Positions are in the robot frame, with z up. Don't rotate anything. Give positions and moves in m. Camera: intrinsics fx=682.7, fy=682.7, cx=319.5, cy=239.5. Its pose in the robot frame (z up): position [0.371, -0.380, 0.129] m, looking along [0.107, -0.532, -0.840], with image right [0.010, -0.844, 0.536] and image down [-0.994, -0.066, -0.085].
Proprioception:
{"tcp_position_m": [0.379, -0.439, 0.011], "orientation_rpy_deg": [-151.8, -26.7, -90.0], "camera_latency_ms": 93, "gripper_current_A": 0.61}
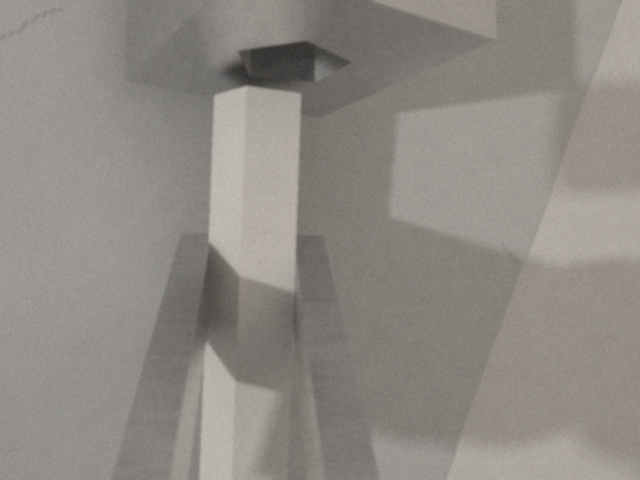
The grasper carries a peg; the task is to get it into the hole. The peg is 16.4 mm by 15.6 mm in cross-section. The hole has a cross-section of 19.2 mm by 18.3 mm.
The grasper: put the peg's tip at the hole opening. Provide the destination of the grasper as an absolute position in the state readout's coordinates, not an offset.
[0.381, -0.438, 0.024]
